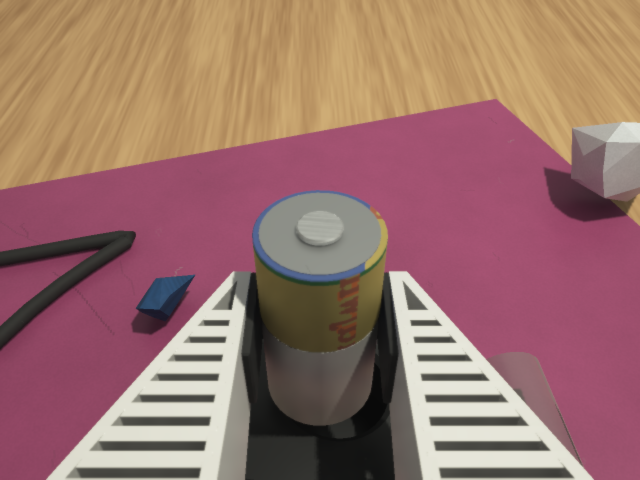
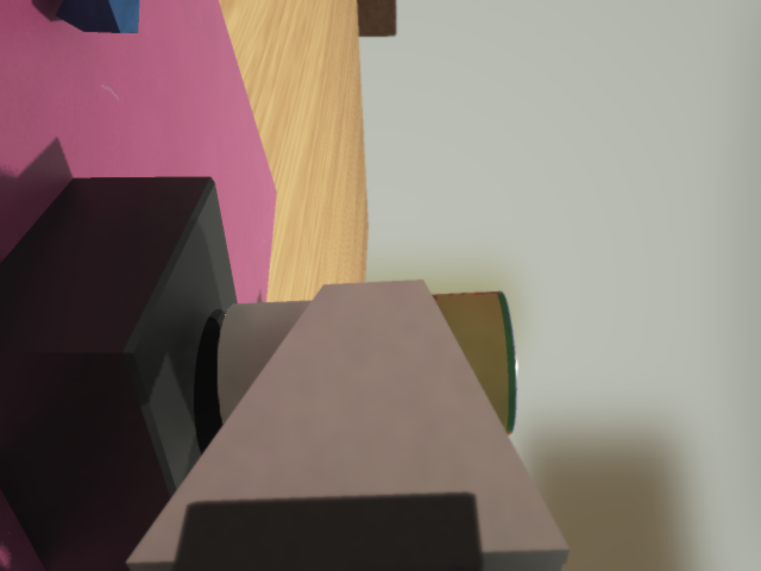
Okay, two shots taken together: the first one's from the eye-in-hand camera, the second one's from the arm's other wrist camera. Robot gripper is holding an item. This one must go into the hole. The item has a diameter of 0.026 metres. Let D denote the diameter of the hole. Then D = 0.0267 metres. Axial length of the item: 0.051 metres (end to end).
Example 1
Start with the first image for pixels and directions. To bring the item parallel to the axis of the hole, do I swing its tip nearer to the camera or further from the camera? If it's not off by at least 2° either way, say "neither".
neither
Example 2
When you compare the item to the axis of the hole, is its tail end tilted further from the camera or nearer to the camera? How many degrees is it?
1° further
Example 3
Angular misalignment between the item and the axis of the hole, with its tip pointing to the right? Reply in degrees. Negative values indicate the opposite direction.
2
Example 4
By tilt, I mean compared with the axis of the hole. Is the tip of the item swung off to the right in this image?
Yes.
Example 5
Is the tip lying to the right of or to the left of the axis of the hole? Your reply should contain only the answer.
left
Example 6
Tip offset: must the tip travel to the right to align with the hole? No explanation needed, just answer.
yes
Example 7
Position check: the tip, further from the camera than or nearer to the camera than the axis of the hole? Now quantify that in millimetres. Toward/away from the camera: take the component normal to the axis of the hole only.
1 mm nearer
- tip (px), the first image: [319, 378]
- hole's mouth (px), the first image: [337, 386]
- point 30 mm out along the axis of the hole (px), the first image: [345, 313]
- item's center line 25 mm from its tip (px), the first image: [319, 314]
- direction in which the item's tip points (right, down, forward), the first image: [0.00, 0.73, 0.68]
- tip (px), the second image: [235, 373]
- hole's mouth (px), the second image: [217, 386]
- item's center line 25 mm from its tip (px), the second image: [369, 367]
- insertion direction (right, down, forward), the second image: [-1.00, 0.00, 0.04]
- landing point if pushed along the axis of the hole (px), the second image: [212, 373]
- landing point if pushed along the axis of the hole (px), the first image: [319, 388]
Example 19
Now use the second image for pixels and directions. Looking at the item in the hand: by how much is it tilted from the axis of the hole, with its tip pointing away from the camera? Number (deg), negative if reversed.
1
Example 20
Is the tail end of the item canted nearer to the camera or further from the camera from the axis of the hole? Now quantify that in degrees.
1° nearer
